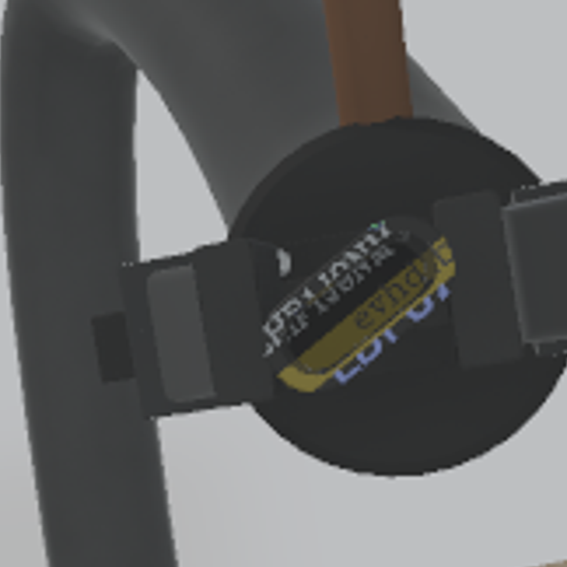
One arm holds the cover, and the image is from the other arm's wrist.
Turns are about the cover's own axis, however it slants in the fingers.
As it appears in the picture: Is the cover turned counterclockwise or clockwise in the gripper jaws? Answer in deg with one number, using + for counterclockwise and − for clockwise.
31
